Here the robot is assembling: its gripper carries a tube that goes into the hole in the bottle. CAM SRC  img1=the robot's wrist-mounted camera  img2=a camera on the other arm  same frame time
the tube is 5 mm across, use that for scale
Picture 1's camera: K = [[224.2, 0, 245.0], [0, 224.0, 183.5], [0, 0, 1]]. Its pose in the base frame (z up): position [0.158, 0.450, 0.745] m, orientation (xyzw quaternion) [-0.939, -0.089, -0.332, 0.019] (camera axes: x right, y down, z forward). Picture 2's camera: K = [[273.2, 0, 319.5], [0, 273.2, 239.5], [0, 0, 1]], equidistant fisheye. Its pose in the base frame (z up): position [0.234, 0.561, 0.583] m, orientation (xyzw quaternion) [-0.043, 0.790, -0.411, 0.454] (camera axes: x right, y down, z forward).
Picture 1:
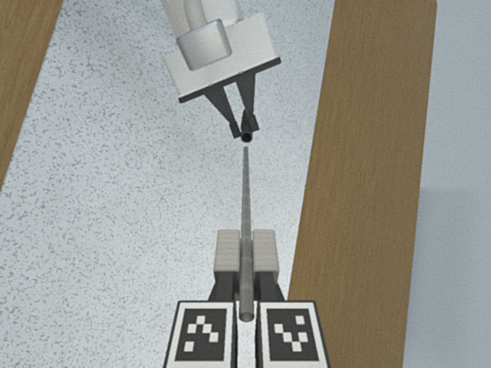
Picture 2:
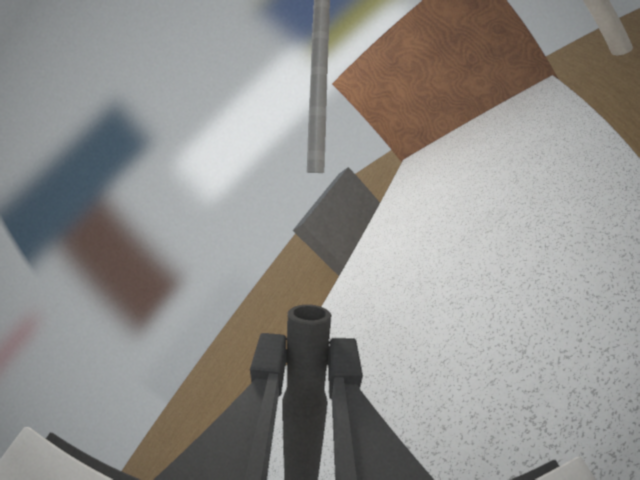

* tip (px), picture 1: [245, 148]
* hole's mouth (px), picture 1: [246, 137]
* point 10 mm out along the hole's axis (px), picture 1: [246, 140]
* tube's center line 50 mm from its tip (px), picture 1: [245, 169]
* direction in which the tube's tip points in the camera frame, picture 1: [0.00, -0.46, 0.89]
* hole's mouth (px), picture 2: [309, 312]
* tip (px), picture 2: [315, 172]
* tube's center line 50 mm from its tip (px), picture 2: [321, 18]
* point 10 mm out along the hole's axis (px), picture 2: [311, 283]
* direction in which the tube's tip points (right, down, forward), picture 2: [-0.03, 0.98, 0.20]
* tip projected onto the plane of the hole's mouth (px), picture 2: [307, 315]
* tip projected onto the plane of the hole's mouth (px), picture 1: [246, 135]
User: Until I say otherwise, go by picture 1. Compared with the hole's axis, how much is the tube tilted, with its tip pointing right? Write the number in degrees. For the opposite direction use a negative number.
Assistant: -1.1
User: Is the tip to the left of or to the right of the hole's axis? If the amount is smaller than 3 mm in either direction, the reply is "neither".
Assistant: neither
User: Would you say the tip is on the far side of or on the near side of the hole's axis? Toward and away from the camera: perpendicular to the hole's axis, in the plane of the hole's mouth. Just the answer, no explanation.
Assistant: near side
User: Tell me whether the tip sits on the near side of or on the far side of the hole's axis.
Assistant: near side
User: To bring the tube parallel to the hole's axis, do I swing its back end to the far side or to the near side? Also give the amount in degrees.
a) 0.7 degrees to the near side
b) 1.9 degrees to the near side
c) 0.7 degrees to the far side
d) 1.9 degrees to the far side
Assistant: d
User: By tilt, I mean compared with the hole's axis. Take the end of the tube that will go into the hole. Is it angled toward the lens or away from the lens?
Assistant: Away from the lens
